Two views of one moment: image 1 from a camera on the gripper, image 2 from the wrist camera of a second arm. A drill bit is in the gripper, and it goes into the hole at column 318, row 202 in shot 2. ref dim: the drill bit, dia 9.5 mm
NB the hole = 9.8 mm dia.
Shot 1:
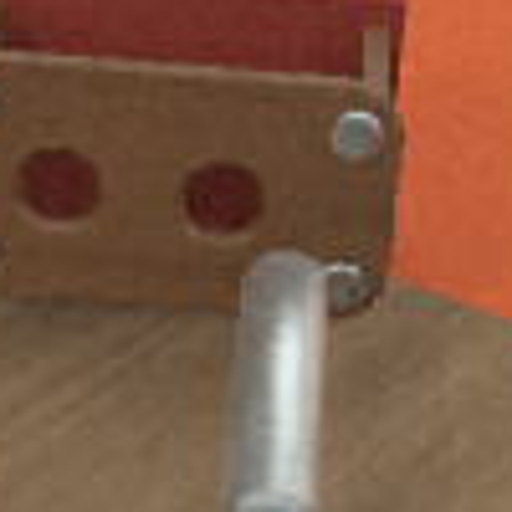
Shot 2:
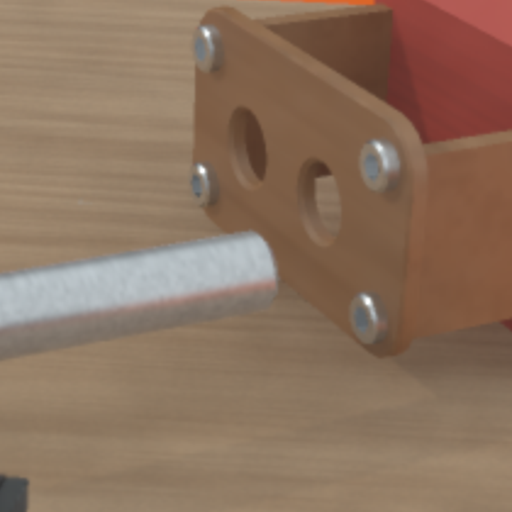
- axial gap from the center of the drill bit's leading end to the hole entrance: 11.7 mm
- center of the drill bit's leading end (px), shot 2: (262, 269)
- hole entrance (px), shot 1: (222, 204)
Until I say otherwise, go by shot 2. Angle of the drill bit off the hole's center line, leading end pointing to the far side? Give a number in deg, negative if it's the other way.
+1
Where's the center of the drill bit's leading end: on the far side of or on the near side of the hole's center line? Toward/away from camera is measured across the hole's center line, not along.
near side
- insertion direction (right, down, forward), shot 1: [0.06, -0.50, 0.86]
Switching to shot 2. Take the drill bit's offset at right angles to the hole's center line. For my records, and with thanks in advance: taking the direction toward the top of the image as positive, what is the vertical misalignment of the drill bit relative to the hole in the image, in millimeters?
-6.8 mm
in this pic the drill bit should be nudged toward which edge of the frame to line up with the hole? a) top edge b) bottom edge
a
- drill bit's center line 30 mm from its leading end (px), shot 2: (21, 313)
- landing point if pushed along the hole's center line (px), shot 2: (350, 253)
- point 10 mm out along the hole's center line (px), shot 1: (216, 243)
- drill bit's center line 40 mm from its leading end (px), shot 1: (272, 480)
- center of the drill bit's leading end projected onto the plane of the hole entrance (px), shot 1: (289, 236)
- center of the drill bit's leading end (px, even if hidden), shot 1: (285, 284)
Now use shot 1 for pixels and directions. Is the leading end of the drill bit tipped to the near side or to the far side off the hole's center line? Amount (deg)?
far side, 1°
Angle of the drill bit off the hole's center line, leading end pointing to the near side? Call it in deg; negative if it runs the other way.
-1
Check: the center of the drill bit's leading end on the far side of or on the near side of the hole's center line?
far side
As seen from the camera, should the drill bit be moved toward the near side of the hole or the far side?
near
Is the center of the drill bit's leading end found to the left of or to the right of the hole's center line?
right
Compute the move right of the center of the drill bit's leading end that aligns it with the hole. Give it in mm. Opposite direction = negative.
-8.2
